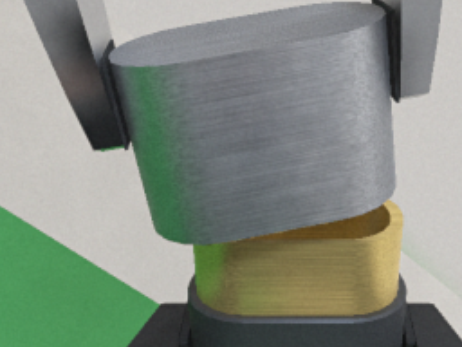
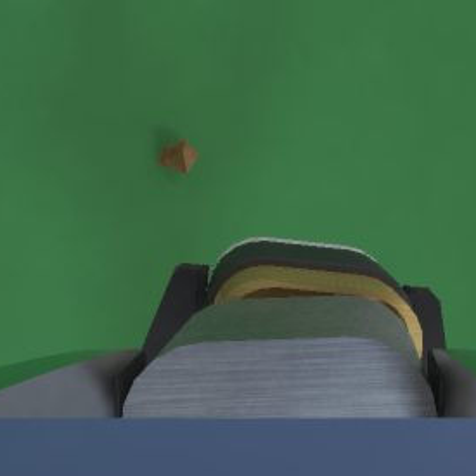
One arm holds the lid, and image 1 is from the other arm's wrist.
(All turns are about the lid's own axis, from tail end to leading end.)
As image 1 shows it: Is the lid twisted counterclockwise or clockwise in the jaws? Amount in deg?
2° counterclockwise

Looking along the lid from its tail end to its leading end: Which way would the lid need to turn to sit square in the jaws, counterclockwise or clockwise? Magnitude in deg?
2° clockwise

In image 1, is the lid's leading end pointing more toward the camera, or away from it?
Away

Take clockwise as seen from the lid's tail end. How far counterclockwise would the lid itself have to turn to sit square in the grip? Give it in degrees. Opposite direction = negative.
-2

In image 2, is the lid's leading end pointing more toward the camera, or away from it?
Away
